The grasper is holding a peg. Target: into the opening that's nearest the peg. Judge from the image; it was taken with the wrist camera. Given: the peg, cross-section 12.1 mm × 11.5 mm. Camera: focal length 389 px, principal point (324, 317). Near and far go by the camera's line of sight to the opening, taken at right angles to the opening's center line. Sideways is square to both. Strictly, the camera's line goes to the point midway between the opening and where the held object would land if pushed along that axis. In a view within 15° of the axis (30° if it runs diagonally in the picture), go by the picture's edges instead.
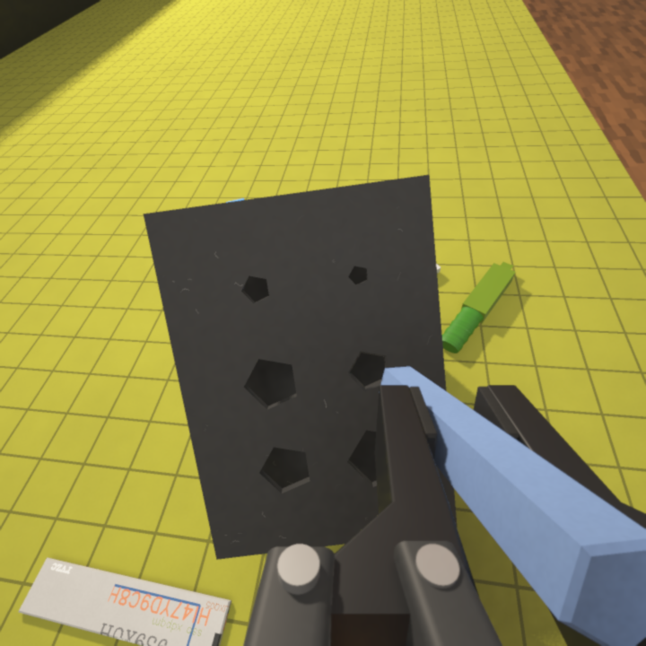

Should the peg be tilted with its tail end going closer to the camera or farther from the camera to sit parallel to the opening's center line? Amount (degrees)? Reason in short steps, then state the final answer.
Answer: If it were straight, the peg would be seen about 23° from end-on
It's seen about 20° from end-on
Its tail end leans 23 - 20 = 3° closer to the camera, so its tip points farther from the camera
Answer: Farther, 3 deg
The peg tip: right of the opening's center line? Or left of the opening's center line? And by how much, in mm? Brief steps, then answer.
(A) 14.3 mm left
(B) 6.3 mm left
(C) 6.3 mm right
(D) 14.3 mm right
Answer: Tip at (397, 383), opening at (369, 370)
Gap along the axis ≈ 16.1 mm
Pushed straight in, it lands at (388, 367)
Its miss has a component of 18.6 px right
Scale that way ≈ 2.94 px/mm
Offset = 18.6 / 2.94 = 6.3 mm
Answer: C
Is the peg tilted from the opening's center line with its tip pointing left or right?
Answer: Left
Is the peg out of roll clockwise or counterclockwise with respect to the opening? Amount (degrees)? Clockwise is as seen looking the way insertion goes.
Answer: Counterclockwise, 14 deg
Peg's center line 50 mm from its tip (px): (472, 454)
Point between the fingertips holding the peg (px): (442, 421)
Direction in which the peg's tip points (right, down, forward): [-0.07, -0.07, 0.99]
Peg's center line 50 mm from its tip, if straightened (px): (453, 485)
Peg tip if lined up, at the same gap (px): (376, 387)
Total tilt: 7 deg
